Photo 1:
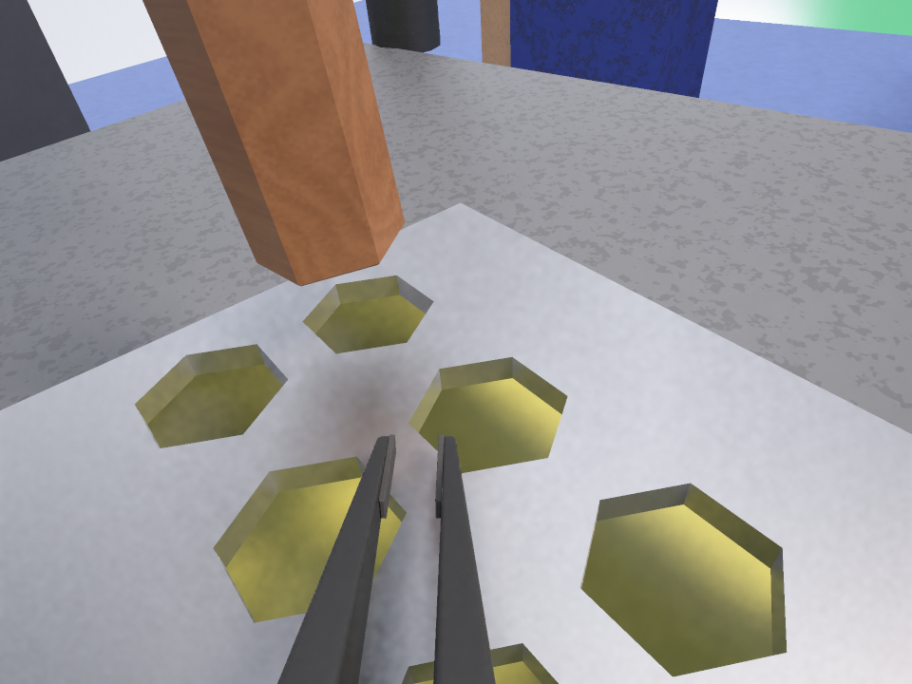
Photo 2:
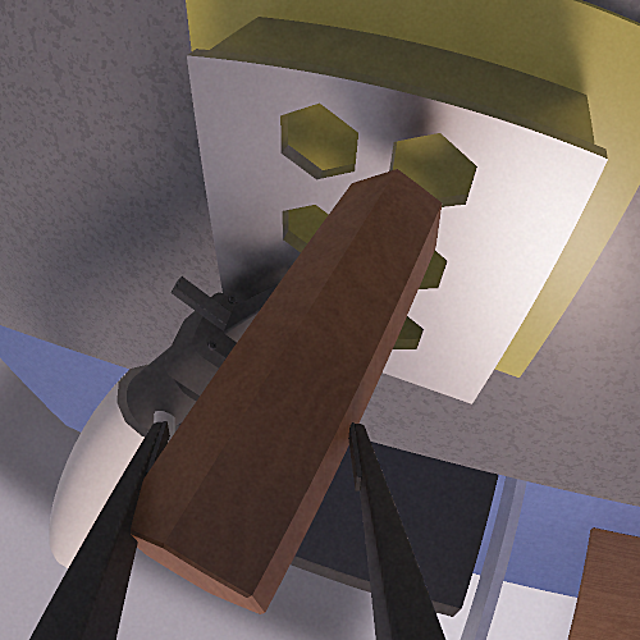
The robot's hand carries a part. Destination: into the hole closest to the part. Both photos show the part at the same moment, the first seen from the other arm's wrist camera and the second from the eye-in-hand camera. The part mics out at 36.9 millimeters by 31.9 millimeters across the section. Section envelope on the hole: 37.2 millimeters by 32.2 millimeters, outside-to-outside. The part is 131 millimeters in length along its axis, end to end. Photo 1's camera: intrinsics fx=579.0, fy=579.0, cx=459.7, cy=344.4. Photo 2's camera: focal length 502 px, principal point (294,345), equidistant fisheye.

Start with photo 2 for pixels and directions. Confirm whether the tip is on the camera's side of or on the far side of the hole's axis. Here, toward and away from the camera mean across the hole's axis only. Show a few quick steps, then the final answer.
Photo 2: tip at (395,213), hole at (431,173)
Photo 1: tip at (332,245), hole at (368,311)
Let g be the gap along the axis, d the offset away from photo 2's camera, and s the offset to the right in photo 2
s ≈ -6.6 mm
In photo 2 it looks 17.7 mm out along the axis: 0.57 g + 0.82 d + 0.02 s = 17.7
In photo 1 it looks 17.5 mm out along the axis: 0.8 g - 0.56 d + 0.18 s = 17.5
Solving: g = 26.0 mm, d = 3.7 mm
So: Far side
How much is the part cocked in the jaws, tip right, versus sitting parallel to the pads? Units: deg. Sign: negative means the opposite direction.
+26
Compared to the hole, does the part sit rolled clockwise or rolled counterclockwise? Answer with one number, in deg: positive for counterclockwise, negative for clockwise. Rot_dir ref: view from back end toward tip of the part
+7
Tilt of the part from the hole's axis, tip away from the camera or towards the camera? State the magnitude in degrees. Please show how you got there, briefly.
Tip at (395,213)
50 mm back along its center line: (342,307)
If it were straight, that would be at (349,318)
The difference has a component of 7.0 px towards the camera
At about 2.12 px/mm, that's 7.0 / 2.12 = 3.3 mm
Its back end leans asin(3.3 / 50) = 4° that way, so its tip points away from the camera
So: Away, 4°
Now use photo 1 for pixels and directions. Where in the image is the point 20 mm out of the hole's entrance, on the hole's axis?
(355,250)
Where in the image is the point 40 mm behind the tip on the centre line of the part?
(275,71)
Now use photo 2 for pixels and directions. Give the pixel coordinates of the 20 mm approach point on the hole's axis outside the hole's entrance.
(419,203)
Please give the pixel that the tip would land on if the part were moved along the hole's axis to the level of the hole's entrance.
(412,174)
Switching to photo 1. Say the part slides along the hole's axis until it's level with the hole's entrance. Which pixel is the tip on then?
(352,327)
